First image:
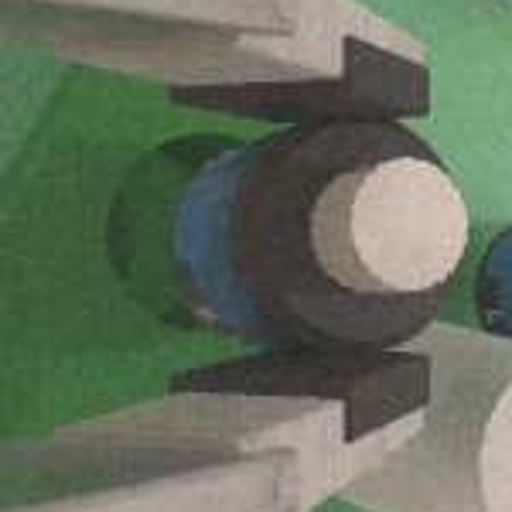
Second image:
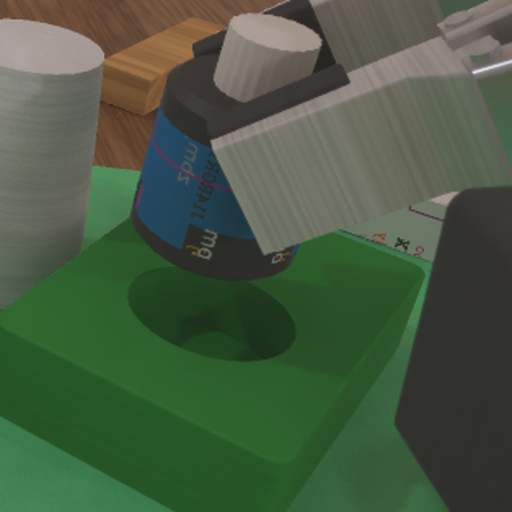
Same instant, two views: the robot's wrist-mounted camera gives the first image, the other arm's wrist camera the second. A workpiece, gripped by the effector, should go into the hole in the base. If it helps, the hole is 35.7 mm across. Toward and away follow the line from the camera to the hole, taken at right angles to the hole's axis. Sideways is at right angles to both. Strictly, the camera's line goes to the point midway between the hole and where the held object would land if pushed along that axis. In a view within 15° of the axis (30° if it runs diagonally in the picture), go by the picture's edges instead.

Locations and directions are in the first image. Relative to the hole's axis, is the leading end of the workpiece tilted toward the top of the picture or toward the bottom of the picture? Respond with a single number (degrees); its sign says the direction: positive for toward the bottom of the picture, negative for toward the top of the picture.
3

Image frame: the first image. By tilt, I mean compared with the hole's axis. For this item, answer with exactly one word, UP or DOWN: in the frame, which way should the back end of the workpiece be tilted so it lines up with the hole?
DOWN

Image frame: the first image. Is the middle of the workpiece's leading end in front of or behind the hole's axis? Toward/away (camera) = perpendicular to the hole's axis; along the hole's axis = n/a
behind

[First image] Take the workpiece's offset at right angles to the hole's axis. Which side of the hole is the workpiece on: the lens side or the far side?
the far side

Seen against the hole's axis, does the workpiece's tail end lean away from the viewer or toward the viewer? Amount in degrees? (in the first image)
1 degree toward

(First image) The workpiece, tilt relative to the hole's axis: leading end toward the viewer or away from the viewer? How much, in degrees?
1 degree away
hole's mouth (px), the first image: [212, 232]
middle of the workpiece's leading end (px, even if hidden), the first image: [270, 245]
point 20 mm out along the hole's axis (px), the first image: [257, 231]
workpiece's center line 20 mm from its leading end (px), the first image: [320, 237]
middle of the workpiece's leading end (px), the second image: [209, 238]
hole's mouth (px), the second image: [210, 310]
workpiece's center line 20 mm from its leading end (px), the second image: [235, 156]
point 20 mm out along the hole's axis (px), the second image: [233, 230]
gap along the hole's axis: 16 mm
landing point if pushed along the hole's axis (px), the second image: [192, 301]
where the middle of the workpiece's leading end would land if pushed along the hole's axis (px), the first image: [233, 245]

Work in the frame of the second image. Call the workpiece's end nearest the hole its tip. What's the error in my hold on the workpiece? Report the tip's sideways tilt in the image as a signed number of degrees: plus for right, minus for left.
-2°
